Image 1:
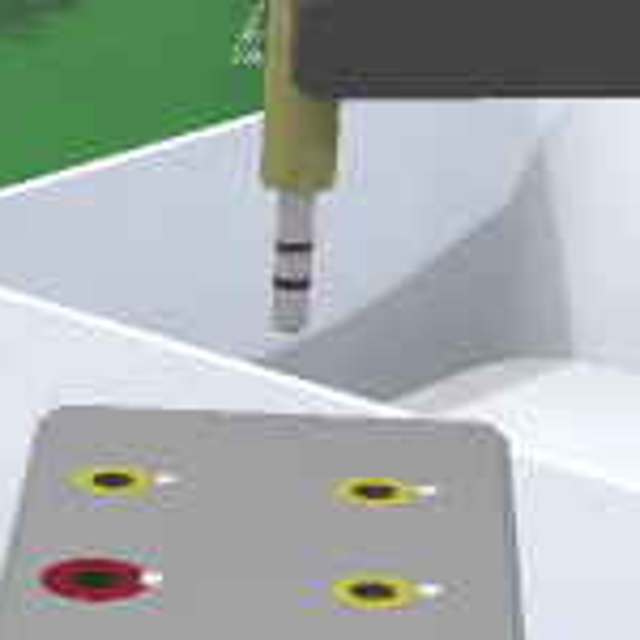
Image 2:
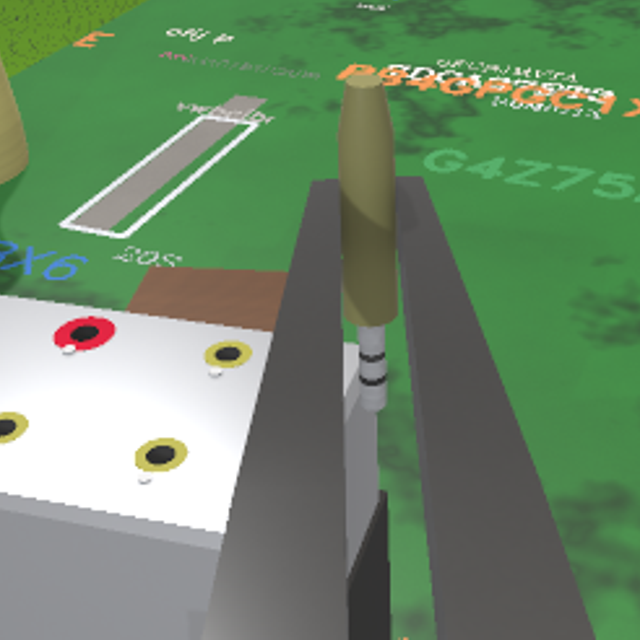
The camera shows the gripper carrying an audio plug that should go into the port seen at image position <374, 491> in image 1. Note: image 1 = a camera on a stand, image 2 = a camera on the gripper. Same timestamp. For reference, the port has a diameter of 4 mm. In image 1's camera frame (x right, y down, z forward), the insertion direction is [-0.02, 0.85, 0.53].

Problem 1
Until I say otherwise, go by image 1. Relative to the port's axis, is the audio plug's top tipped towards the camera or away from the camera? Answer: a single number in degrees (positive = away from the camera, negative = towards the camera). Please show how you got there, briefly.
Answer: If it were straight, the audio plug would be seen about 72° from end-on
It's seen about 72° from end-on
Its top leans 72 - 72 = 0°
Final answer: 0

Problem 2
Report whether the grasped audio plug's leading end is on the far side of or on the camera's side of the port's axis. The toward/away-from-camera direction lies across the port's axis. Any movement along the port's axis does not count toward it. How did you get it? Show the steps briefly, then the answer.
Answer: Image 1: lower end at (289, 328), port at (374, 491)
Image 2: lower end at (373, 406), port at (160, 455)
Let g be the gap along the axis, d the offset away from image 1's camera, and s the offset to the right in image 1
s ≈ -8.7 mm
In image 1 it looks 15.0 mm out along the axis: 0.94 g + 0.35 d = 15.0
In image 2 it looks 28.0 mm across the axis (right is positive): 0.89 d - 0.46 s = 28.0
Solving: g = 5.9 mm, d = 27.0 mm
Final answer: far side

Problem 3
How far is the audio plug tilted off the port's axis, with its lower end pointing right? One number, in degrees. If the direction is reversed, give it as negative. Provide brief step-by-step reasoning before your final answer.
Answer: Lower end at (289, 328)
20 mm back along its center line: (301, 118)
If it were straight, that would be at (299, 118)
The difference has a component of 1.7 px right
At about 10.72 px/mm, that's 1.7 / 10.72 = 0.2 mm
Its top leans asin(0.2 / 20) = 1° that way, so its lower end points left
Final answer: -1
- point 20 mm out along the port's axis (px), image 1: (387, 274)
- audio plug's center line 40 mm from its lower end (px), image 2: (365, 126)
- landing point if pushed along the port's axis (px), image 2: (374, 445)
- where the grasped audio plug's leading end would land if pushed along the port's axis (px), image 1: (286, 388)
